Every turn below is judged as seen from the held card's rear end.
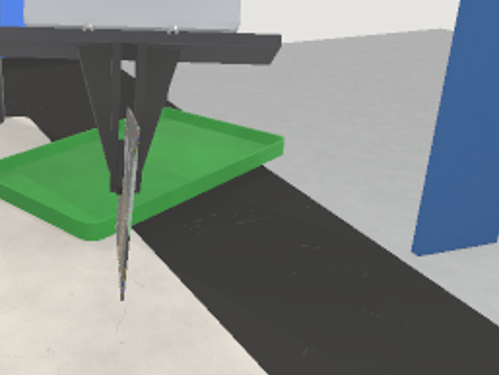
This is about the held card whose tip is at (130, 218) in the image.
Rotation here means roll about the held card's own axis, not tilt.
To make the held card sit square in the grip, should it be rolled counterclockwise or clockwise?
Clockwise
